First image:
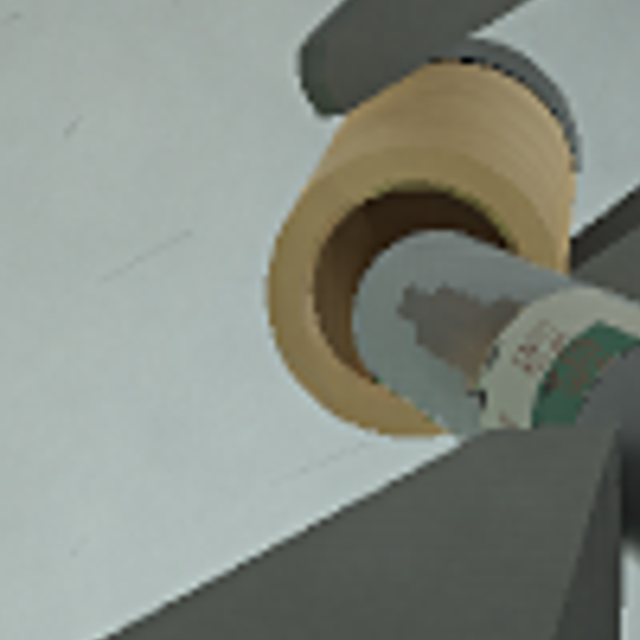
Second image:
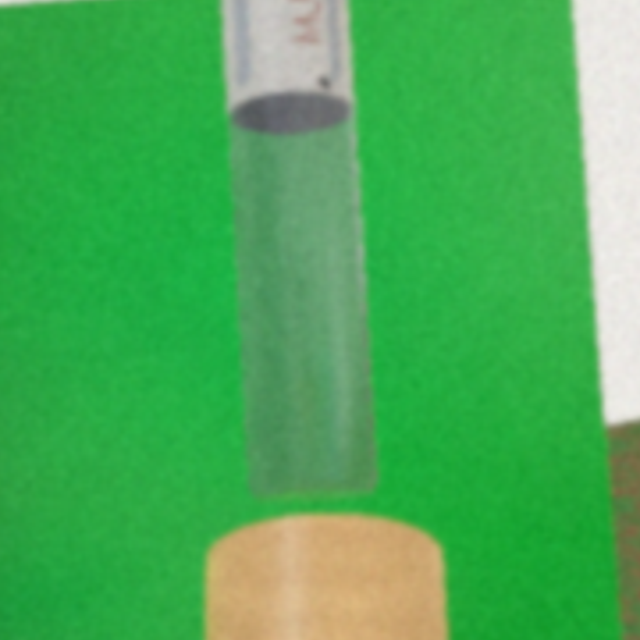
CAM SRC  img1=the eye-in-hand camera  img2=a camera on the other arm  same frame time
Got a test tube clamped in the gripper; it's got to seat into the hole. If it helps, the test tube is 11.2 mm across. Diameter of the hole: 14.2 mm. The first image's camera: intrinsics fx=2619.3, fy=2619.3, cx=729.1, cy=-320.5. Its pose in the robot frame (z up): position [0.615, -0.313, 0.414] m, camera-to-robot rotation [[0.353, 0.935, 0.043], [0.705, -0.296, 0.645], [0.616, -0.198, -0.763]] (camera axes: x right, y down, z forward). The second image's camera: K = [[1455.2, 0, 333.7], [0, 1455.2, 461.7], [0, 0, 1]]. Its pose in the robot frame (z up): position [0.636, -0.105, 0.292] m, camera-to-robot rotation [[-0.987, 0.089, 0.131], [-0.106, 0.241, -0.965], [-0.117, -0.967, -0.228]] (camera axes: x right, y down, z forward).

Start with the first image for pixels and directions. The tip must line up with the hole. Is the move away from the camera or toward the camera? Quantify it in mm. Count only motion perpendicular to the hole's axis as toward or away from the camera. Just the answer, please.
away, 0.5 mm
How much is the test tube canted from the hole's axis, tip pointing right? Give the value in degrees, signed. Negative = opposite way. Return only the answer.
-15
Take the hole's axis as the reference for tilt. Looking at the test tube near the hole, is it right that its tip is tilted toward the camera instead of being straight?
No
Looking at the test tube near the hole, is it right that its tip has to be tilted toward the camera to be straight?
Yes
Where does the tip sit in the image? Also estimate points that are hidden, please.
(432, 314)
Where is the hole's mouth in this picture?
(414, 292)
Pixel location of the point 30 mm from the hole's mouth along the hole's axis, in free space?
(367, 432)
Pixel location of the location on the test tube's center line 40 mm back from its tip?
(609, 410)
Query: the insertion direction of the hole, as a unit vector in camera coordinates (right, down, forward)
[-0.03, -0.03, 1.00]
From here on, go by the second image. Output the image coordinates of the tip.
(313, 495)
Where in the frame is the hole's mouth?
(324, 561)
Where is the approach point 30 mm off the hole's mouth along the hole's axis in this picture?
(317, 269)
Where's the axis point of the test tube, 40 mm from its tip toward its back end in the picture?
(287, 54)
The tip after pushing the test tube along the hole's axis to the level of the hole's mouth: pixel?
(314, 555)
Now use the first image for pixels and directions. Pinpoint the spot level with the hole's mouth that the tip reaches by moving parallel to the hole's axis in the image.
(439, 291)
